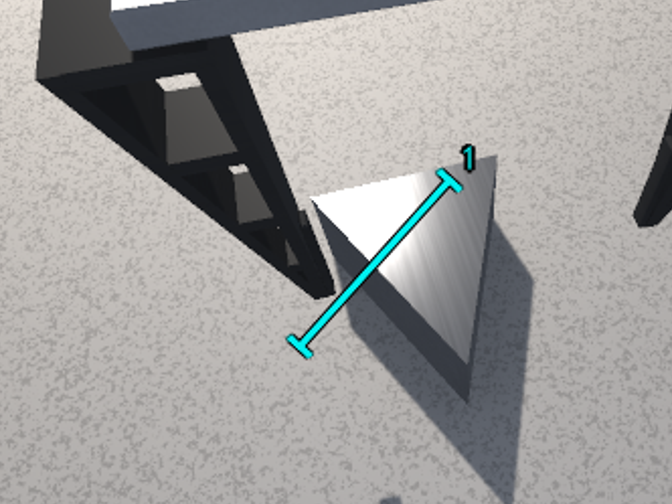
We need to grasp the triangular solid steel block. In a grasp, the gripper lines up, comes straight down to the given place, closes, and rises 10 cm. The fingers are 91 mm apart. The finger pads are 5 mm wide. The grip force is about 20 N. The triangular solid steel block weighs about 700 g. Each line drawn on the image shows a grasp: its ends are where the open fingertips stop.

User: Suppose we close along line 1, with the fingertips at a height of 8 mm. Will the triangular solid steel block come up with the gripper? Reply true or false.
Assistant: false
